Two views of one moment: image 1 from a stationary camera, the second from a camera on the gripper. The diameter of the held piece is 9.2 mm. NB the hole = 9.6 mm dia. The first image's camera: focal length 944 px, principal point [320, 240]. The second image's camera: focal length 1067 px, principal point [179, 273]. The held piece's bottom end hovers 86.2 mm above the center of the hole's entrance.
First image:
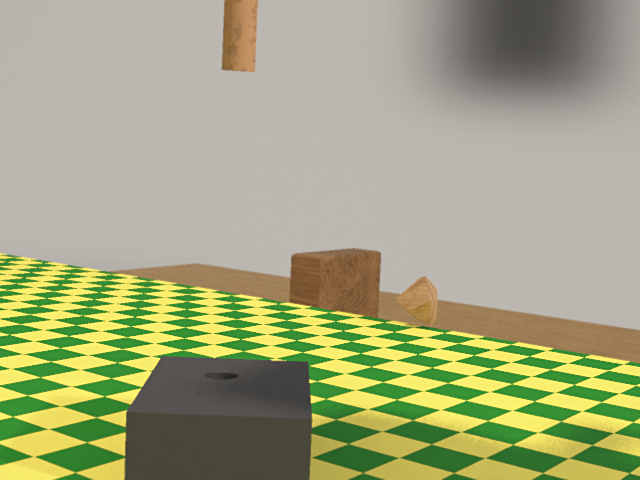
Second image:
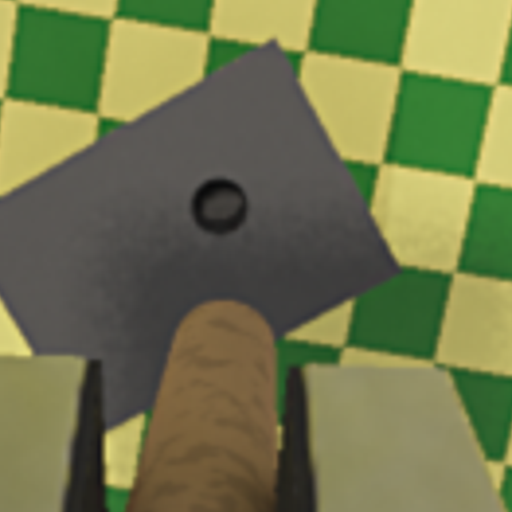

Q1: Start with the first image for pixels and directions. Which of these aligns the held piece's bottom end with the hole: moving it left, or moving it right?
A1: Left

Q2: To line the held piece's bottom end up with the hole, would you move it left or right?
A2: Left

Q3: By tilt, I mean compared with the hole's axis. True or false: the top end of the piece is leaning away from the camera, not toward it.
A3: False

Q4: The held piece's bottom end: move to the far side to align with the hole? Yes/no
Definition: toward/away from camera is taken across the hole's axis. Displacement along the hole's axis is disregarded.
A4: Yes

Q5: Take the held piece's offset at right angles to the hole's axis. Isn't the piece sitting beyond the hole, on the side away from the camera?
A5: No

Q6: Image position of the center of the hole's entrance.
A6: [221, 375]

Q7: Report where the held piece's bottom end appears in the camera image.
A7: [238, 70]

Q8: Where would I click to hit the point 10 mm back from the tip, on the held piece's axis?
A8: [239, 34]

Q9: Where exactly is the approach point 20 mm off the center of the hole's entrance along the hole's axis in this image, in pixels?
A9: [223, 306]

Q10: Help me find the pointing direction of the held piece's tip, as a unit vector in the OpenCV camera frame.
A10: [-0.06, 0.99, 0.16]

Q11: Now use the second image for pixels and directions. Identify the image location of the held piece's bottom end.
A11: [224, 349]

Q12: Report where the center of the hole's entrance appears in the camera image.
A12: [219, 206]

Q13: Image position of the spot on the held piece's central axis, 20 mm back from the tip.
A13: [213, 430]

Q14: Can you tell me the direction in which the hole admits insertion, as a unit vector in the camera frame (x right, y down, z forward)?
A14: [0.02, -0.18, 0.98]

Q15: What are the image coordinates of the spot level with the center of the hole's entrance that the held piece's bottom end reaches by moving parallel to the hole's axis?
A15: [214, 221]

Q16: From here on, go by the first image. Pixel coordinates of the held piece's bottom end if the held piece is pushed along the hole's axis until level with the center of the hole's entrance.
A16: [226, 377]
